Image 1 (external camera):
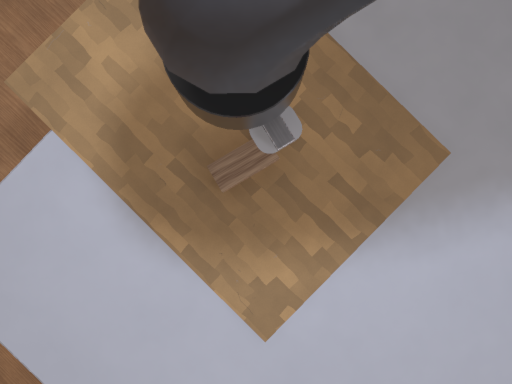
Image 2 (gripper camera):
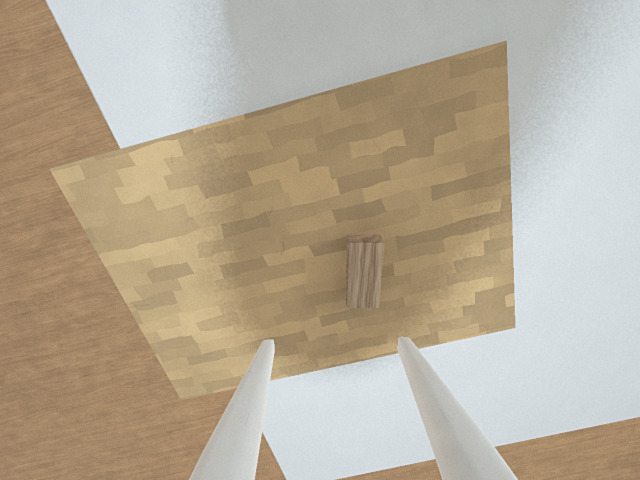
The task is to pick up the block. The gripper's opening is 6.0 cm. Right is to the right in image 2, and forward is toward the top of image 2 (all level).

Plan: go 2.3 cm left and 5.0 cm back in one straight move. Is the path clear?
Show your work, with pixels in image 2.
Path of the gripper's tip: (336, 344) to (292, 419)
Height above the table: 12.5 cm to 12.5 cm
Nothing is in the way.
Answer: Yes
